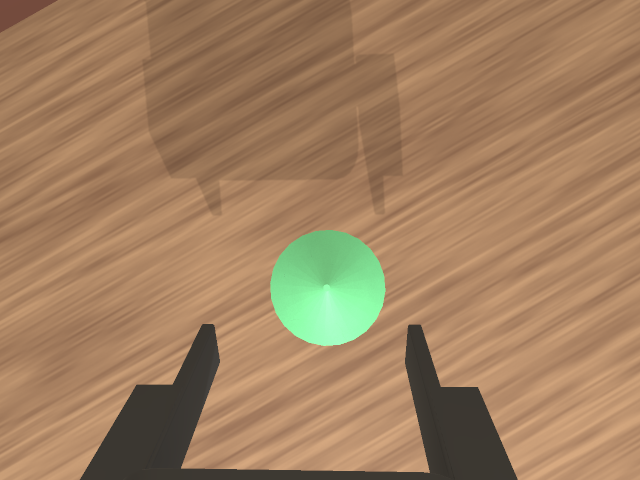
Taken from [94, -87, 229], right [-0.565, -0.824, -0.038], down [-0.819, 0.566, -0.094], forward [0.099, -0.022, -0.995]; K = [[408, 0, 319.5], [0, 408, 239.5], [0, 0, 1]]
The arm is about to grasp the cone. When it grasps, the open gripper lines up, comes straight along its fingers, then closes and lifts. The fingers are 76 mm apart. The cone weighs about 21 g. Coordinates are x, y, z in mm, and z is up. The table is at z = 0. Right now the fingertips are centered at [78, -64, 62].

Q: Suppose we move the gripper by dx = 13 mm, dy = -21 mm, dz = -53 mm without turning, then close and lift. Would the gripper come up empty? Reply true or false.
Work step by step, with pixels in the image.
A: Open fingertips: [265, 284] and [406, 284]
Their height above the table: 9 mm
Way in: clear.
The fingers overlap it by 11 mm from their tips.
They meet a corner or a slope.
That's too steep for friction to hold.
Answer: true

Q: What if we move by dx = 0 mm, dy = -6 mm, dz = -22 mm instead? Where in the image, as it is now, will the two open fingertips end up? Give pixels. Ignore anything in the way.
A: [241, 329] and [407, 329]

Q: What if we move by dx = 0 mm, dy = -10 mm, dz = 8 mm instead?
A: [232, 332] and [430, 333]

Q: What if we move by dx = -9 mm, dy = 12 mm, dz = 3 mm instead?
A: [203, 382] and [397, 383]

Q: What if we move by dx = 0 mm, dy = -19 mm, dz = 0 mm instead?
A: [255, 317] and [444, 317]
